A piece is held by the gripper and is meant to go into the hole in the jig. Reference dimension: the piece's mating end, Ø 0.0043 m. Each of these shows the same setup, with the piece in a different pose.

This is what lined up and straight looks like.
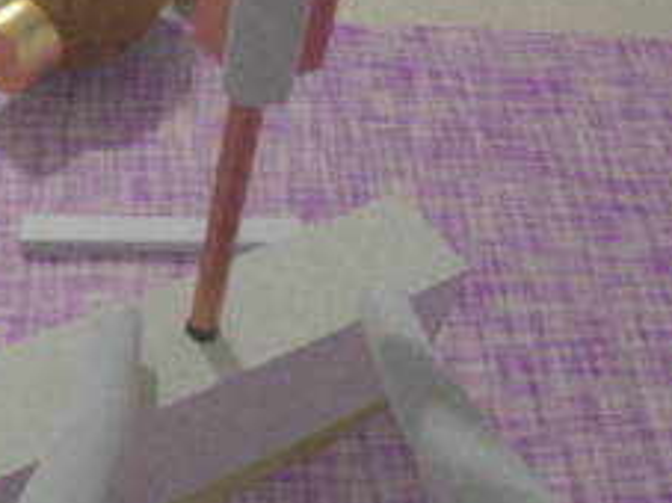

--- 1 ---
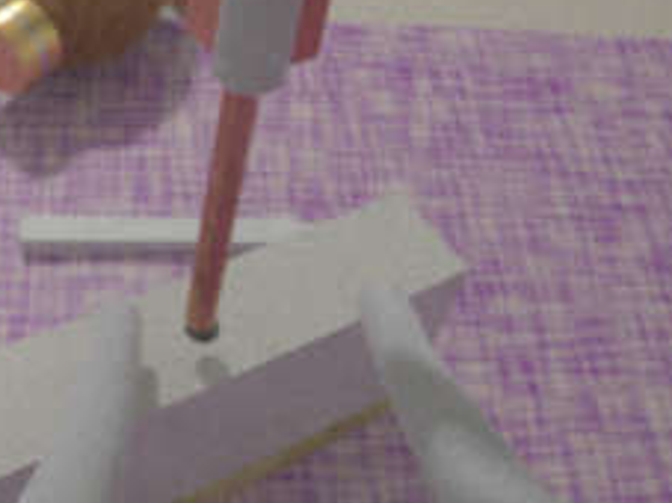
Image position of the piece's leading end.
(199, 320)

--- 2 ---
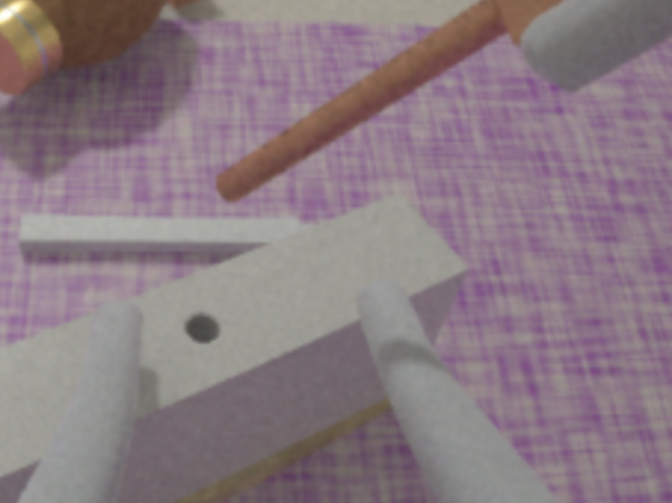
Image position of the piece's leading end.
(228, 187)

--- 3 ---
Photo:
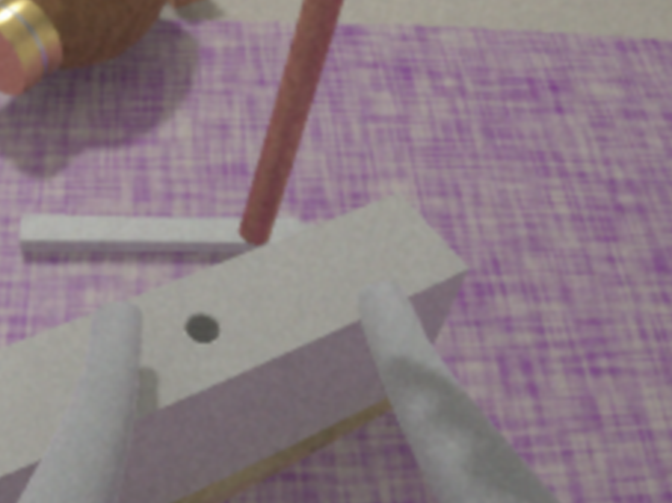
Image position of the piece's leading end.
(254, 233)

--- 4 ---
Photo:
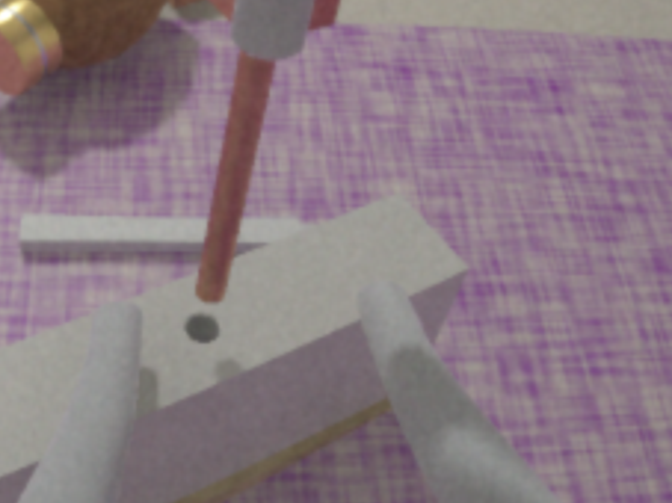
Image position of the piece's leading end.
(210, 291)

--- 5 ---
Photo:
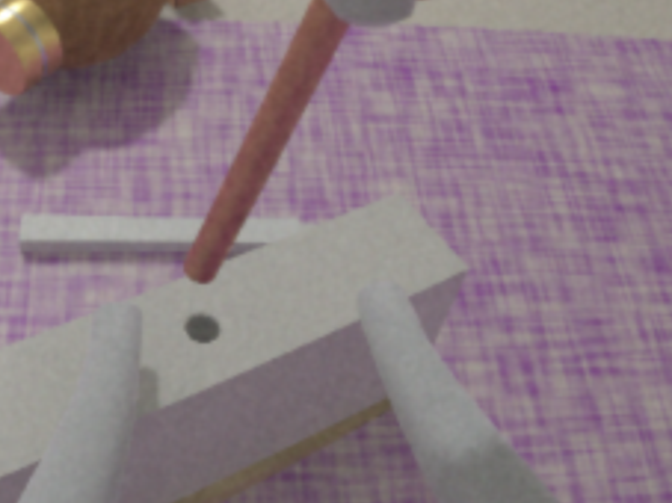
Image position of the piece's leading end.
(200, 269)

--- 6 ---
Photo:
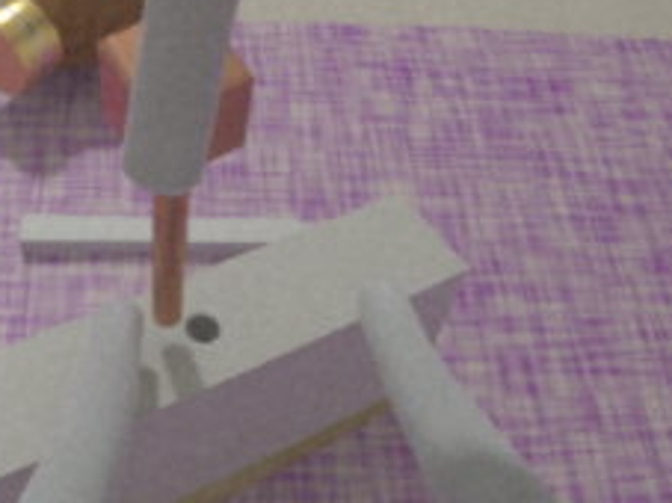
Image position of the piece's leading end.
(167, 313)

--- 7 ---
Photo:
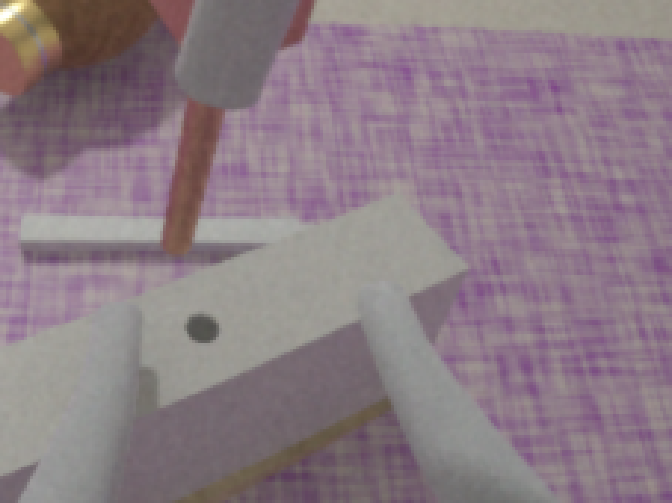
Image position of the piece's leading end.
(176, 241)
